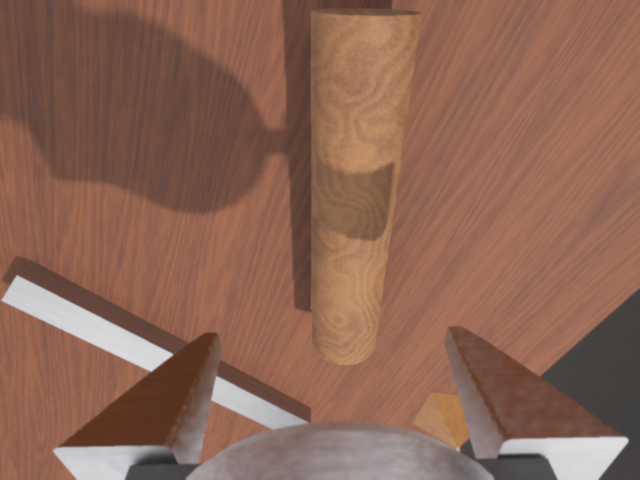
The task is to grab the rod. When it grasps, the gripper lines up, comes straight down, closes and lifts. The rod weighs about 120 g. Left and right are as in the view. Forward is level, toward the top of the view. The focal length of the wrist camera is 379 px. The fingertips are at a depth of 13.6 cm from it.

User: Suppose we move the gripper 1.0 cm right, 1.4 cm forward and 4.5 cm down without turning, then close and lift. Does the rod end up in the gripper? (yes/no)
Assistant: no
